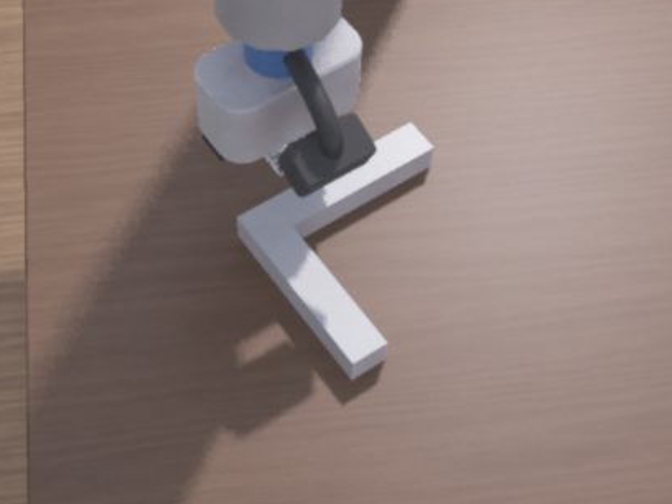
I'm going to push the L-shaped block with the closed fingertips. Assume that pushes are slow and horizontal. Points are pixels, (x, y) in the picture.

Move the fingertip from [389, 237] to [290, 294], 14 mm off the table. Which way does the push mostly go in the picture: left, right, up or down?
left

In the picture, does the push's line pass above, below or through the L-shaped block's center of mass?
Below it

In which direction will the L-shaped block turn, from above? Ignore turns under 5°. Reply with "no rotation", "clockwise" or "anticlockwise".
clockwise
